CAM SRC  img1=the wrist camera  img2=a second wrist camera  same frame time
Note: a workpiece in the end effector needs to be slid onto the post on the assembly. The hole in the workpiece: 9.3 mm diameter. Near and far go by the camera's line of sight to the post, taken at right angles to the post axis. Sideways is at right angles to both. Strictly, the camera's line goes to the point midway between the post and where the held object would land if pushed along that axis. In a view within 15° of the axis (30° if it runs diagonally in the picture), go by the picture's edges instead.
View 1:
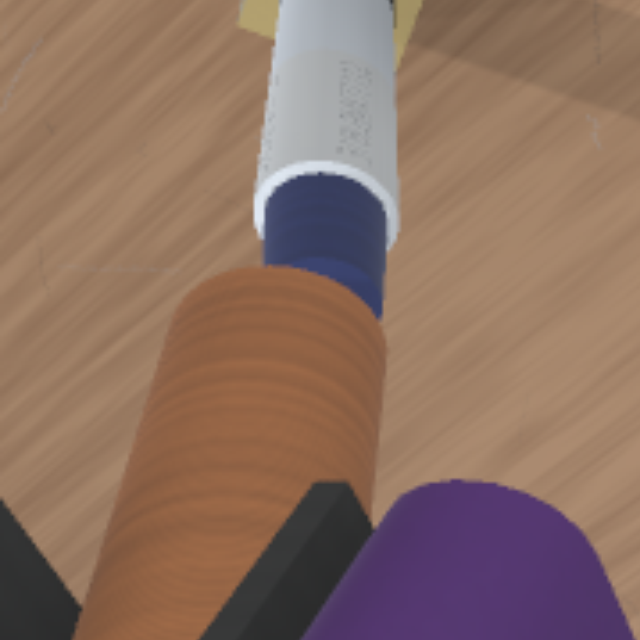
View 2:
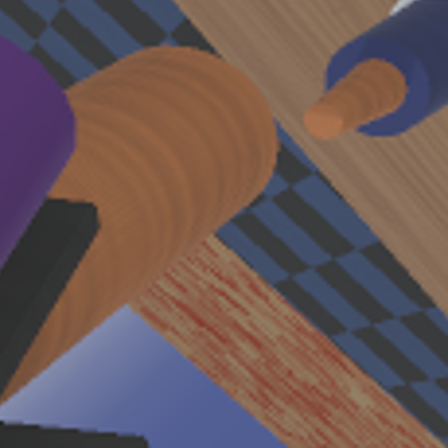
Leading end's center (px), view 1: (281, 345)
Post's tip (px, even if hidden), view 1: (319, 368)
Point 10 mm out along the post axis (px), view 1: (316, 439)
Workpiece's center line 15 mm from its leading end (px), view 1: (256, 467)
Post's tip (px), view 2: (323, 121)
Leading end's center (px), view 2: (185, 132)
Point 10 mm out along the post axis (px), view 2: (262, 160)
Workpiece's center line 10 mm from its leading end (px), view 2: (109, 184)
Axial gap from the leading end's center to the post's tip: 7.4 mm
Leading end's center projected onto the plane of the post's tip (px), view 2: (235, 105)
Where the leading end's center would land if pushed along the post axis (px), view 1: (285, 295)
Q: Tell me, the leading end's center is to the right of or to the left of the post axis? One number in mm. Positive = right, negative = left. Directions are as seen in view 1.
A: -2.3
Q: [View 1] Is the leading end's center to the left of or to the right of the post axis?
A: Left
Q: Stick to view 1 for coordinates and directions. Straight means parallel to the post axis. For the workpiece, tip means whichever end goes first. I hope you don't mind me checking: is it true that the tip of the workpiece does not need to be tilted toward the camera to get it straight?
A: Yes
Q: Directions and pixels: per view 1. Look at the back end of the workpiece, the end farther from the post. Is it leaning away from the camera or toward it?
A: Away
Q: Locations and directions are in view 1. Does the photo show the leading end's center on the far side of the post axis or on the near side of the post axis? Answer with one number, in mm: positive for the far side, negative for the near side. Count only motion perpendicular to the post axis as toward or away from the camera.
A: -5.5
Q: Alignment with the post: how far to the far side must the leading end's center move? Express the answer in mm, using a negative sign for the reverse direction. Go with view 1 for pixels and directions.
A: 5.5
